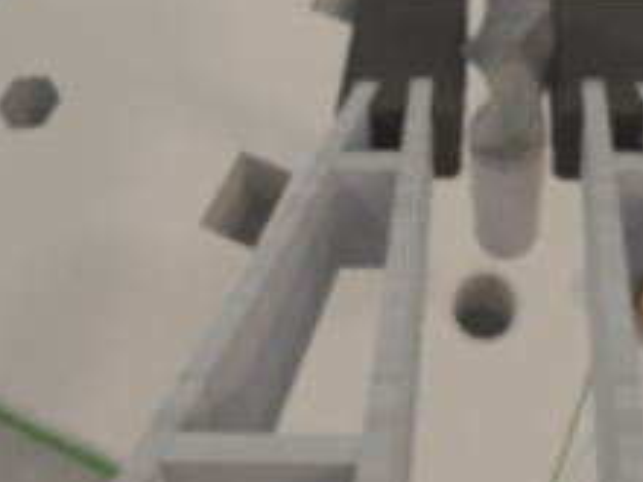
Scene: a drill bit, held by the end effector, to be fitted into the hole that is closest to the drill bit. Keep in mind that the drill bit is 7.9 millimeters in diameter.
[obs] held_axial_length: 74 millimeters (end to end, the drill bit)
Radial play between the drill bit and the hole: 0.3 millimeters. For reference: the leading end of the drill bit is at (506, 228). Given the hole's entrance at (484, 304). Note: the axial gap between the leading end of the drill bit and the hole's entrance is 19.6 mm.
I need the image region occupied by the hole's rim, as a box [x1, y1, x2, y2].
[452, 270, 517, 338]
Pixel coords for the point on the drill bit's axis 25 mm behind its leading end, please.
(506, 158)
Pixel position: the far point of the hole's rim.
(490, 271)
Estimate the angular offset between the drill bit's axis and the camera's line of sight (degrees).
16
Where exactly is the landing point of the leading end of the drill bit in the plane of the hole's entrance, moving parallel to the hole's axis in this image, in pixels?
(498, 275)
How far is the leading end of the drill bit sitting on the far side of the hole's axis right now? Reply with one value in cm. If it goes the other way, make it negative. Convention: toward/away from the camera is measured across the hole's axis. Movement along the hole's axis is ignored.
0.39
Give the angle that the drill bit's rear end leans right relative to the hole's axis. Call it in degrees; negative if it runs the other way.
-3
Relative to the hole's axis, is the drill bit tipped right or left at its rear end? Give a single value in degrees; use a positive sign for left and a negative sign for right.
3
